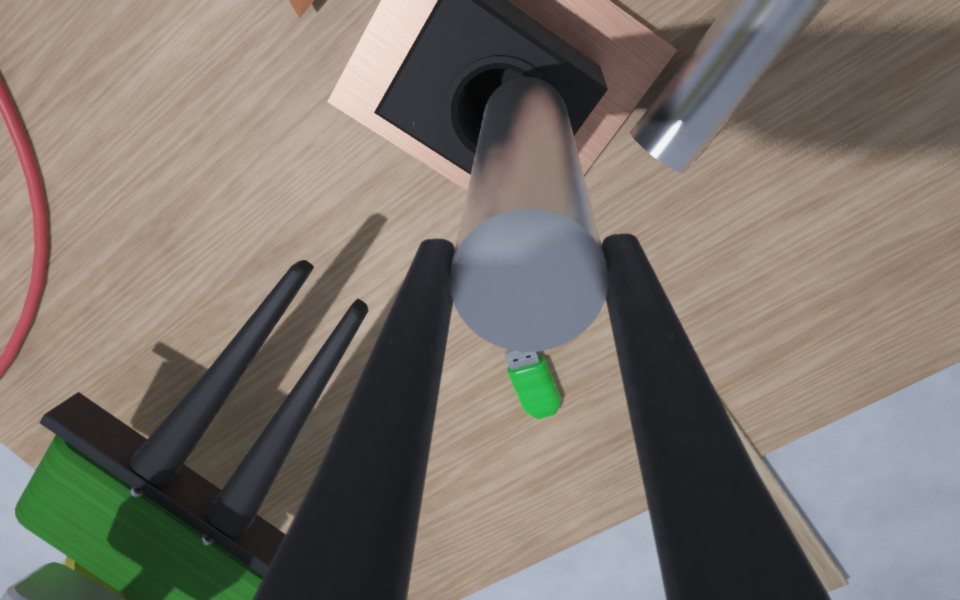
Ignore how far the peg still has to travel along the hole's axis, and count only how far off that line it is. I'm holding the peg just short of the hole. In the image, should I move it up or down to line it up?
down
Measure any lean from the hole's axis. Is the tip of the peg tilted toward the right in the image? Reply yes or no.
no
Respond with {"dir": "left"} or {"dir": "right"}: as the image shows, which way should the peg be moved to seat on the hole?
{"dir": "left"}
